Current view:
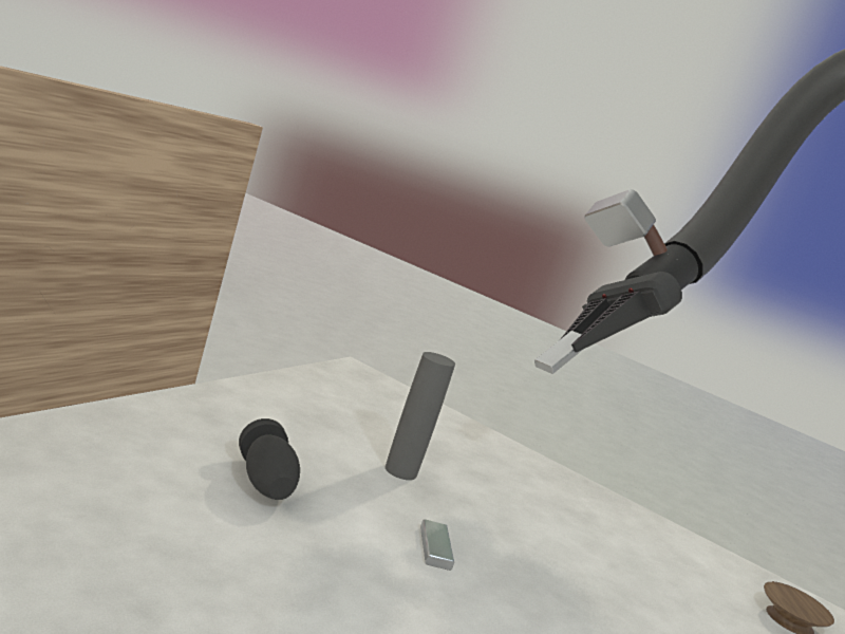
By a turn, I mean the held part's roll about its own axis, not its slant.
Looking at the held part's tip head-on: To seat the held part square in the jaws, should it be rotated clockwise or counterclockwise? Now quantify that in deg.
counterclockwise, 28°
